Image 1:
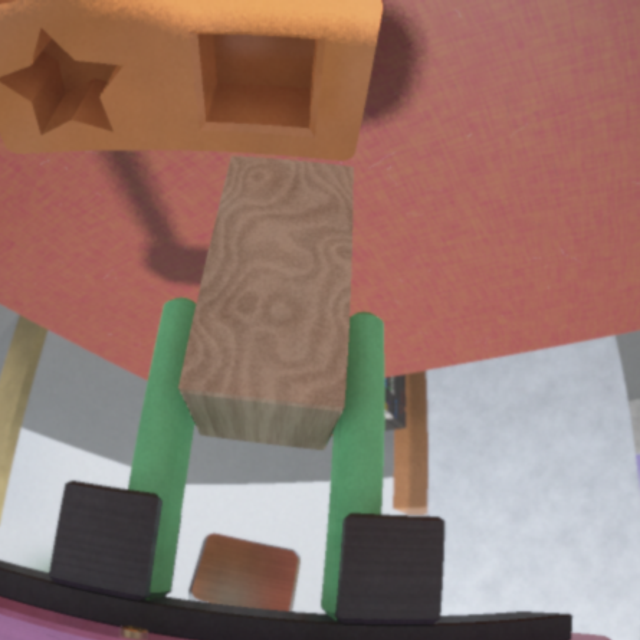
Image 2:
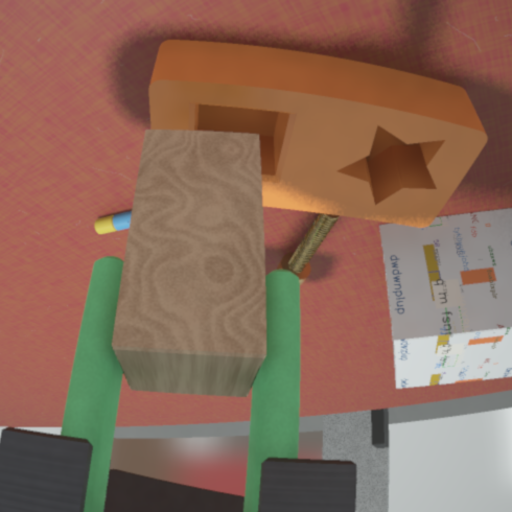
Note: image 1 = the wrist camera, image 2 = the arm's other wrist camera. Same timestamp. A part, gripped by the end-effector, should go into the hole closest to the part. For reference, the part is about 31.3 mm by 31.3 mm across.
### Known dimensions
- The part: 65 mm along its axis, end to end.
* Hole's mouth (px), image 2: (238, 145)

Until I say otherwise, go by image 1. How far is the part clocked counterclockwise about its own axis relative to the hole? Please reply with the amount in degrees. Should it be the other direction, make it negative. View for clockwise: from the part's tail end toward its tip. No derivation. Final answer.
1

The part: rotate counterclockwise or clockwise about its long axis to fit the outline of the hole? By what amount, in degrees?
1° clockwise
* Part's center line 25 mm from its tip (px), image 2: (197, 234)
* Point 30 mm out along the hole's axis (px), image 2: (236, 206)
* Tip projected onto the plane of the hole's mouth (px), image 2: (207, 106)
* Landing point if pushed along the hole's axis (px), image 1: (295, 132)
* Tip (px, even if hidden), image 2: (201, 167)
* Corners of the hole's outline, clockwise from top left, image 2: (194, 107), (290, 116), (275, 179), (192, 171)
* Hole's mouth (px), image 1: (256, 85)

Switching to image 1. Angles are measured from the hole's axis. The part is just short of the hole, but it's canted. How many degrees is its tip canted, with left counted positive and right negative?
-2°

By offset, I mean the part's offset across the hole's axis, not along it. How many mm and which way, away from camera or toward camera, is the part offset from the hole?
17 mm away from the camera.

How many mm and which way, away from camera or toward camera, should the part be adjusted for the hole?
17 mm toward the camera.

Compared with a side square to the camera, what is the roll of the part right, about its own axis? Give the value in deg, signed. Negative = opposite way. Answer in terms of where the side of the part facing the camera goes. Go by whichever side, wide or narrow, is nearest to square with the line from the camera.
-3
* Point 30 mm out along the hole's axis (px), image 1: (245, 149)

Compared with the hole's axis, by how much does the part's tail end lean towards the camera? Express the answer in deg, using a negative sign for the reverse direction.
0

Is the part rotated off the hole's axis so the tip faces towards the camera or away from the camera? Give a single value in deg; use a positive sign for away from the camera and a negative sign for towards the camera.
0
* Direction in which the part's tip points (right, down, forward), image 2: [0.08, -0.90, 0.43]
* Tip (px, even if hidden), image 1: (290, 199)

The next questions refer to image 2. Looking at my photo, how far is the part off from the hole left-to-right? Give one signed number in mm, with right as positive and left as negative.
-12 mm

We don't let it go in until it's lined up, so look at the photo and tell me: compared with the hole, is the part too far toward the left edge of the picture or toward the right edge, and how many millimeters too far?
Toward the left edge, 12 mm

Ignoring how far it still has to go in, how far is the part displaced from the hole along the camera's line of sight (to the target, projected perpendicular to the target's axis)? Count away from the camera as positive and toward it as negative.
-18 mm

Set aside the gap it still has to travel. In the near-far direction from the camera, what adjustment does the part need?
Move it farther from the camera.
